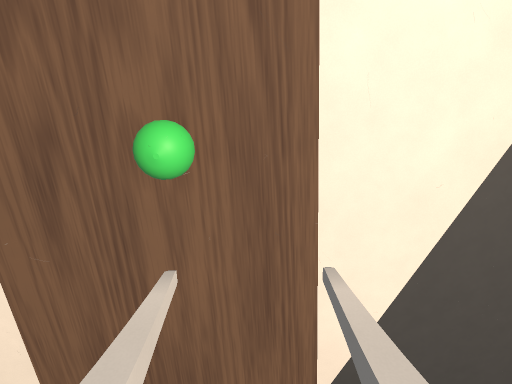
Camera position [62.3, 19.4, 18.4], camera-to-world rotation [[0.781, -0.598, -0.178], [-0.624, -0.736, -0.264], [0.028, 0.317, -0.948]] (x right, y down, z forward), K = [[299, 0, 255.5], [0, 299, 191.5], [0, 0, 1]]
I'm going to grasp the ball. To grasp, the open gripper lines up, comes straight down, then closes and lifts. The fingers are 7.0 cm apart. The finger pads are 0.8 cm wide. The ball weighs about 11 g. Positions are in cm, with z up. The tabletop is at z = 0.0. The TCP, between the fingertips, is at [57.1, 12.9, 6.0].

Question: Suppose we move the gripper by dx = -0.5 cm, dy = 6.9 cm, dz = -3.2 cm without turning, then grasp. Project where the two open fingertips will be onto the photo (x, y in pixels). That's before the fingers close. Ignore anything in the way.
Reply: [92, 158] and [227, 156]

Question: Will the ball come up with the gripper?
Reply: No

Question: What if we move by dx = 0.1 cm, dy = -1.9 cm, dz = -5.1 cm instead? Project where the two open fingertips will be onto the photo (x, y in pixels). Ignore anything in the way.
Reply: [215, 248] and [321, 246]

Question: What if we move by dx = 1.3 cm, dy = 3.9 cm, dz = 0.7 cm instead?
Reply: [130, 207] and [299, 204]

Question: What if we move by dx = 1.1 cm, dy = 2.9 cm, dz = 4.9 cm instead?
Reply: [98, 289] and [338, 283]

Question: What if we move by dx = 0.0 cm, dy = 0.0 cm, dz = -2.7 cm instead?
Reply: [187, 247] and [310, 244]
